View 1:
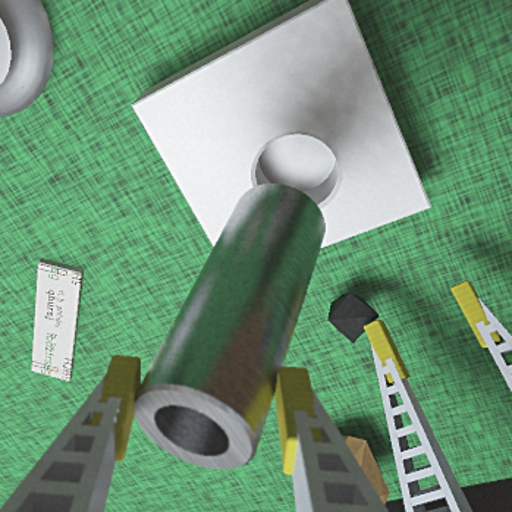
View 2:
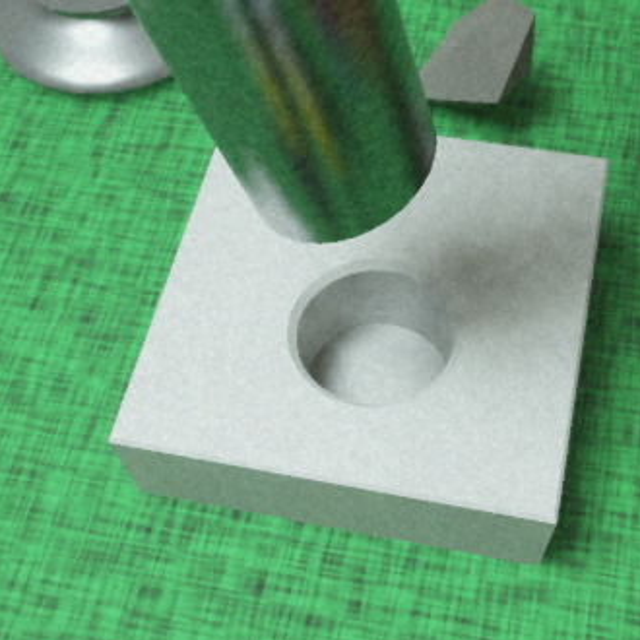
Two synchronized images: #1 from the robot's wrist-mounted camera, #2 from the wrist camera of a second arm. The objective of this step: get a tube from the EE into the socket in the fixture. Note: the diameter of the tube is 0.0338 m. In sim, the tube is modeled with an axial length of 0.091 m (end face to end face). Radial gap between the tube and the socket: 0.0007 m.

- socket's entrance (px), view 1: [296, 175]
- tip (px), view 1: [278, 222]
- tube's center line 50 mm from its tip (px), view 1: [238, 319]
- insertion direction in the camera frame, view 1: [0.18, -0.48, 0.86]
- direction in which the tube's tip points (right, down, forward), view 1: [0.36, -0.61, 0.70]
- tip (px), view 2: [341, 162]
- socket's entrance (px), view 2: [374, 330]
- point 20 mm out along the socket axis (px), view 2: [372, 270]
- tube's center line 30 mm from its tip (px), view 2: [272, 10]
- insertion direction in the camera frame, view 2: [0.03, 0.38, 0.92]
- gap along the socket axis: 45 mm
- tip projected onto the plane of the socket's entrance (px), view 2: [353, 318]
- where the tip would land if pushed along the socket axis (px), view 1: [282, 176]

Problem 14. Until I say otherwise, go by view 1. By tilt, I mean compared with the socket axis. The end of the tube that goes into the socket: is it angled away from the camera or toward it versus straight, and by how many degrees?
Toward the camera, 11°

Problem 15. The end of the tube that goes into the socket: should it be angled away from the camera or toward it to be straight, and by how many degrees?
Away from the camera, 11°

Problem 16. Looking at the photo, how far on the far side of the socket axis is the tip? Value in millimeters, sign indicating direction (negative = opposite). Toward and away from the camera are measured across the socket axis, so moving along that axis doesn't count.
1

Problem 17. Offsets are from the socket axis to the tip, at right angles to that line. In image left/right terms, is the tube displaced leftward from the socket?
Yes
